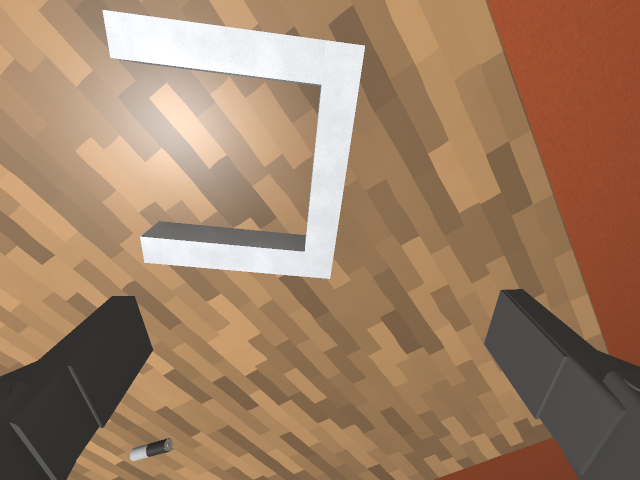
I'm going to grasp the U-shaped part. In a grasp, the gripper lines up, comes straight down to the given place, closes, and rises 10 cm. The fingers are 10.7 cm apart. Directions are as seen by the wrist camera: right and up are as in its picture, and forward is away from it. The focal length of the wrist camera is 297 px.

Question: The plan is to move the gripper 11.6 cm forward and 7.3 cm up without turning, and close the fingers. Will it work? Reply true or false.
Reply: true

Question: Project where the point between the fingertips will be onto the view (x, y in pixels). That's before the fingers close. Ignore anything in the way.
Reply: [320, 171]

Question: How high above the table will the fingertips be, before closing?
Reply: 2.1 cm
